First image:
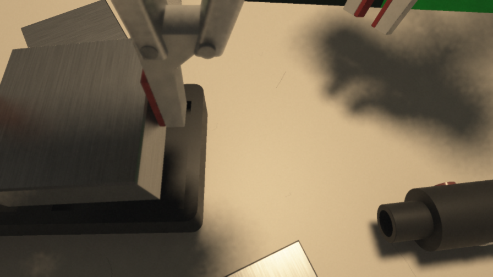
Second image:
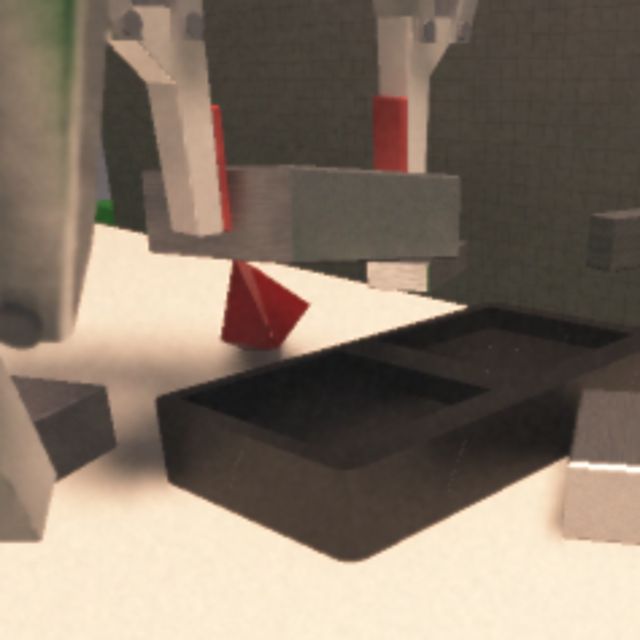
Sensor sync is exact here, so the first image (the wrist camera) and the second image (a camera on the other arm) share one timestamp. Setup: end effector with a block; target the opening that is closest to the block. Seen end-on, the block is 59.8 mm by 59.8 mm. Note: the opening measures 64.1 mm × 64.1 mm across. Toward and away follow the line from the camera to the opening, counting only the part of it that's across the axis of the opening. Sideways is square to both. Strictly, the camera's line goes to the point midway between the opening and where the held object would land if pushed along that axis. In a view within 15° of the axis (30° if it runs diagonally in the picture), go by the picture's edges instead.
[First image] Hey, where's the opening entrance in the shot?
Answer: [127, 150]

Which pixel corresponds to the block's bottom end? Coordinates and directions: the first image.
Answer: [97, 132]

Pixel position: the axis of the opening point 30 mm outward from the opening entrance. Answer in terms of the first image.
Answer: [106, 121]

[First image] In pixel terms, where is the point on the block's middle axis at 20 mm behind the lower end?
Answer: [67, 108]

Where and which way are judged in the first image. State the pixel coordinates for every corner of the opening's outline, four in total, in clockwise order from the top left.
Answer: [80, 101], [191, 100], [183, 208], [51, 211]

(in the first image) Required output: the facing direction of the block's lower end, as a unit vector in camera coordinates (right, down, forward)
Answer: [0.10, 0.41, 0.91]

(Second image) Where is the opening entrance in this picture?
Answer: [336, 393]

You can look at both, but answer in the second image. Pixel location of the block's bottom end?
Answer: [304, 256]

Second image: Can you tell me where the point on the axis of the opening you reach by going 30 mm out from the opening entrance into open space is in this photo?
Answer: [330, 287]

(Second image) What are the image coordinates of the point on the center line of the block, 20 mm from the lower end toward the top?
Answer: [302, 176]

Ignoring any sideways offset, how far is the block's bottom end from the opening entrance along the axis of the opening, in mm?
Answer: 37.2 mm

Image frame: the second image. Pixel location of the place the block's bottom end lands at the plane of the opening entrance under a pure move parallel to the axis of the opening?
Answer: [313, 387]

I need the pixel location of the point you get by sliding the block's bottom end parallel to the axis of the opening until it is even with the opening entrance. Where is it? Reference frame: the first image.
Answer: [126, 166]

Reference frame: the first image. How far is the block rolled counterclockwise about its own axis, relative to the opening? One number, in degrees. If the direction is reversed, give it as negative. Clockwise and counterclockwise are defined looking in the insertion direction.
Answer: 0

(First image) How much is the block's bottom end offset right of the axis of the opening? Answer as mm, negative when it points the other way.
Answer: -5.7

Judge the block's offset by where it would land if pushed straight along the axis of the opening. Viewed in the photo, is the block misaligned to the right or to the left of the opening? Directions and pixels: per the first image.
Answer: Left

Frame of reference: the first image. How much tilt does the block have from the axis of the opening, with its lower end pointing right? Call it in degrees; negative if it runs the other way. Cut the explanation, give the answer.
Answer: 7

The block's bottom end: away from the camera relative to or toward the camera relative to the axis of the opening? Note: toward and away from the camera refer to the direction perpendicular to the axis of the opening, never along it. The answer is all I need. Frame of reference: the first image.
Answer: toward
